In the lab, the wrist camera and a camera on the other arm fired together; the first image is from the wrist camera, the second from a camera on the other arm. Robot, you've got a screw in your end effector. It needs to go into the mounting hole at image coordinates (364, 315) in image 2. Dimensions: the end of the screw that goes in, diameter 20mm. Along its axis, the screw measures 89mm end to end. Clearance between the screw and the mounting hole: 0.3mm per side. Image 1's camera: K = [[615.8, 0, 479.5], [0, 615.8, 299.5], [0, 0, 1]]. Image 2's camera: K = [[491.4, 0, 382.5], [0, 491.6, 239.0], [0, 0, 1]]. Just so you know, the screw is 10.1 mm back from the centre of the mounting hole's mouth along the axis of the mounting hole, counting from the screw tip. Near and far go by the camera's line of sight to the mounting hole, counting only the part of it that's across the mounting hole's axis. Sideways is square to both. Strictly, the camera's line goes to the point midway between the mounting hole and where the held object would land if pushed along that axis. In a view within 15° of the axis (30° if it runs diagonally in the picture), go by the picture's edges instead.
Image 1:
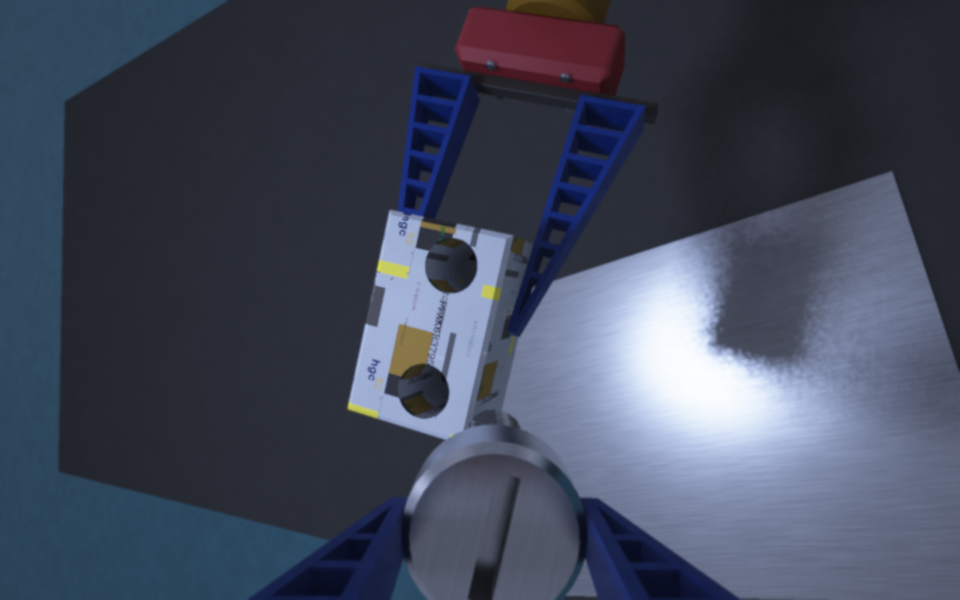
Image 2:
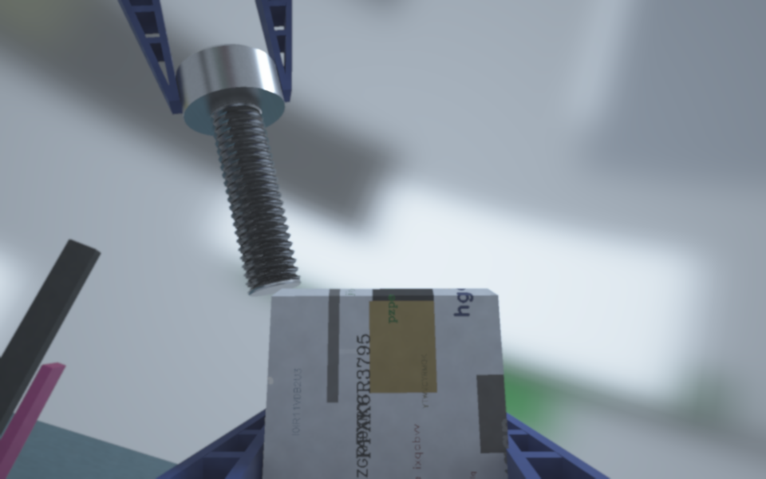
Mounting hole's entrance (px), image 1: [423, 391]
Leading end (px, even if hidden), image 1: [493, 437]
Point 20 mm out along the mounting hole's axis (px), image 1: [401, 399]
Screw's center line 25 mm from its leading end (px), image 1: [493, 456]
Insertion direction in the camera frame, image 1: [0.28, 0.00, 0.96]
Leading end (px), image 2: [275, 289]
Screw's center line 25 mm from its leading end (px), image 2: [260, 224]
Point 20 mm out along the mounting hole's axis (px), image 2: [364, 259]
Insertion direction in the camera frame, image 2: [0.01, 0.97, -0.25]
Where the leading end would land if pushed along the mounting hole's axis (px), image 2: [274, 318]
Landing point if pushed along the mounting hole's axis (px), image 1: [500, 431]
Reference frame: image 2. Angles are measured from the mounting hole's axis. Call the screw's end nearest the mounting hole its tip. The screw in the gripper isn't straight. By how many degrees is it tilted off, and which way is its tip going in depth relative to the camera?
2°, tip away from the camera
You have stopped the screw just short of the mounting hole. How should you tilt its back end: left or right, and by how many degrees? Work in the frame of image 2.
Right, 15°
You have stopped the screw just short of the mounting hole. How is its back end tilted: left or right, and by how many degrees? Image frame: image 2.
Left, 15°
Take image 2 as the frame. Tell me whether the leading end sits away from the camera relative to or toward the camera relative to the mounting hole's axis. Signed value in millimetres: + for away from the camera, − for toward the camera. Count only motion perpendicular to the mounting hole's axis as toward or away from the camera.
9.0
